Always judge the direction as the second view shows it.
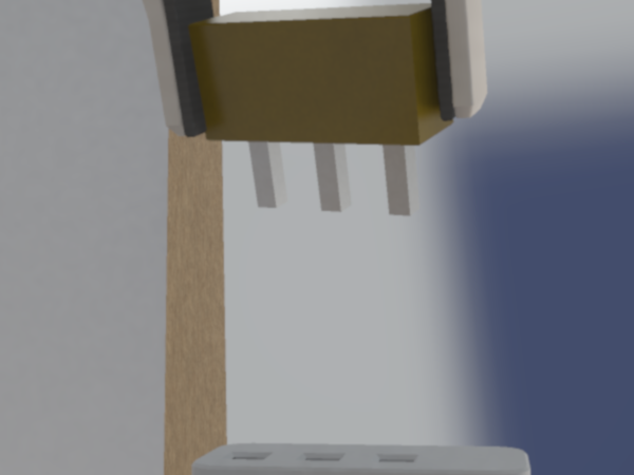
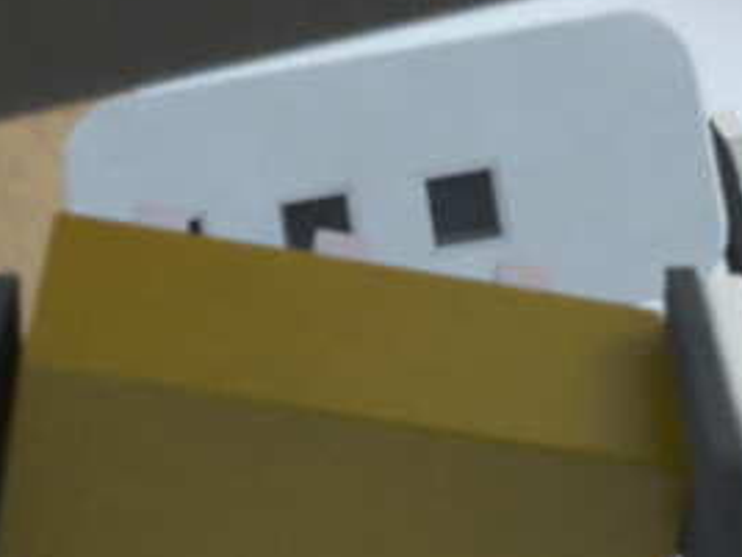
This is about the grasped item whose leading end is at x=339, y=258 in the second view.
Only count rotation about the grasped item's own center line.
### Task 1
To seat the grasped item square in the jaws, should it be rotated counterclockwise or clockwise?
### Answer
Counterclockwise
